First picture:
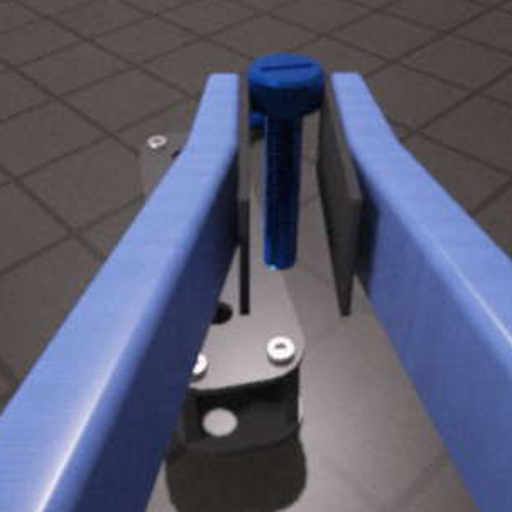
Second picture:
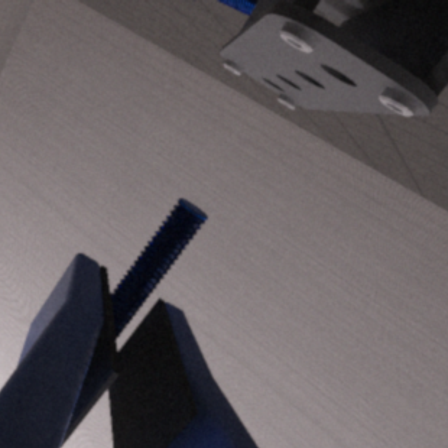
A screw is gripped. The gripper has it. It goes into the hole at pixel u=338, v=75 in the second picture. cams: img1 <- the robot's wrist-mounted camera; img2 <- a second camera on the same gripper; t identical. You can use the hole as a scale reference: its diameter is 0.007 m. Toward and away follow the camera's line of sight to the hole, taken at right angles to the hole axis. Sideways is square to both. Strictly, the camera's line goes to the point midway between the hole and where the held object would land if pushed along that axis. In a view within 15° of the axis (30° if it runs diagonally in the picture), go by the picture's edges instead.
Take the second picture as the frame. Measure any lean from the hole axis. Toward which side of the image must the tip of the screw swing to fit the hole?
Left
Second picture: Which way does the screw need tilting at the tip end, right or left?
Left
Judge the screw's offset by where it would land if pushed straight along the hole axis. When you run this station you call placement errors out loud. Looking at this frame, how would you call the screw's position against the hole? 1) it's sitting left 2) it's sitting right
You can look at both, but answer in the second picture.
1
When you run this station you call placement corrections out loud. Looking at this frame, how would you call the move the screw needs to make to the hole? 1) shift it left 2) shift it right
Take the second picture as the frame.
2
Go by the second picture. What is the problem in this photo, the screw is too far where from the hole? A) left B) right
A
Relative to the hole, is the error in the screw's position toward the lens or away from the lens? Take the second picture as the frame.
Toward the lens
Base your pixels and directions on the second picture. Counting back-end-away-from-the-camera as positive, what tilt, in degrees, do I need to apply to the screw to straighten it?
-3 degrees
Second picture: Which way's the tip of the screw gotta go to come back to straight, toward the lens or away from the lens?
Away
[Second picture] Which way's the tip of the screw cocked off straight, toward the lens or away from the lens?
Toward
